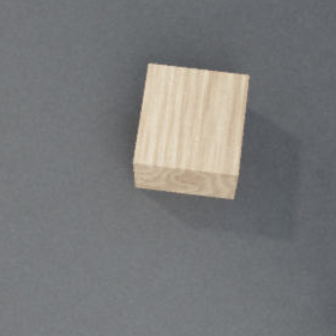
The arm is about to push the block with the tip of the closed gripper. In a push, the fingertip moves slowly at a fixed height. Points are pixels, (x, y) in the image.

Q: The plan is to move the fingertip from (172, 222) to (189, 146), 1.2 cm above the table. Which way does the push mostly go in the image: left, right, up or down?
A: up

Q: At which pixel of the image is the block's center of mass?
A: (191, 132)

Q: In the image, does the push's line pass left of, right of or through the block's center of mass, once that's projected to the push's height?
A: Through it

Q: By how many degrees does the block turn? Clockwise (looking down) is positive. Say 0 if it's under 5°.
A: 0
